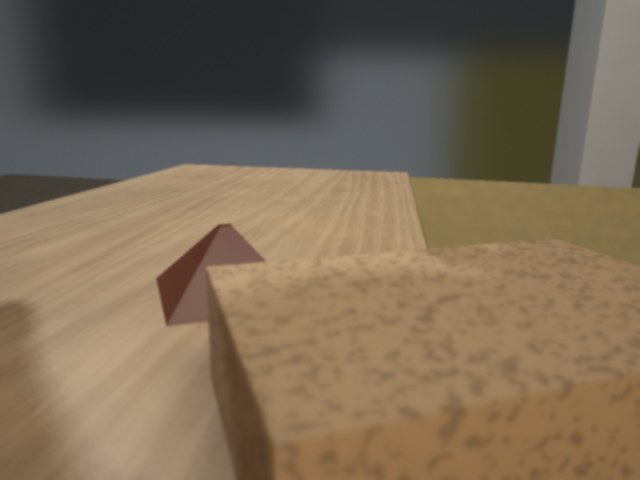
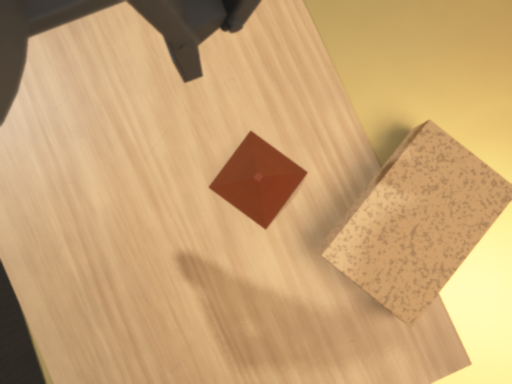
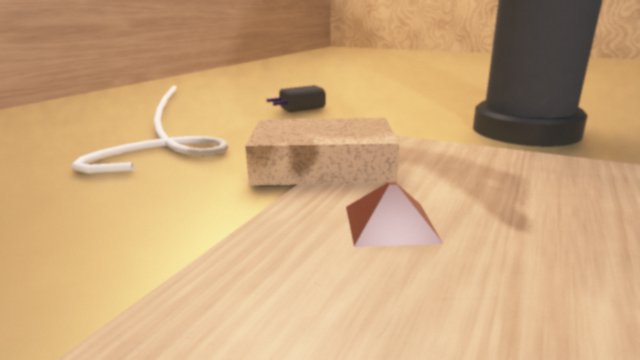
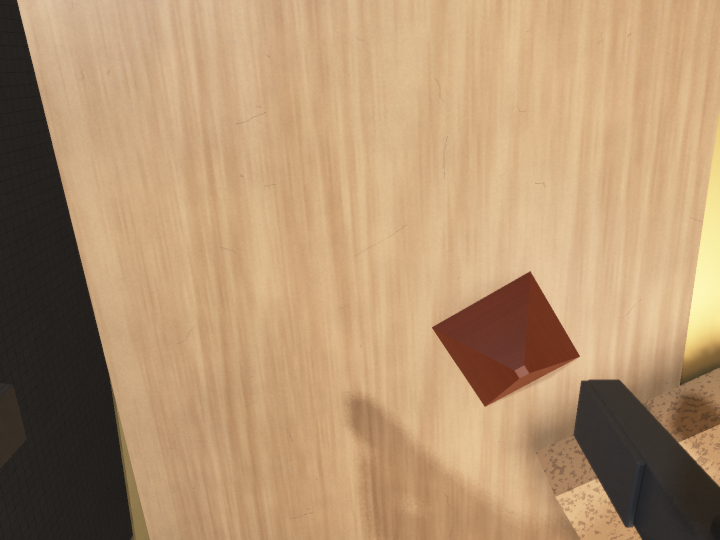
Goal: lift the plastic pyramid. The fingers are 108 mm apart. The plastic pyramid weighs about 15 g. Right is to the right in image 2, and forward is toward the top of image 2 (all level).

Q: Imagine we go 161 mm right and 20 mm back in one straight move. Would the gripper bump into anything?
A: No
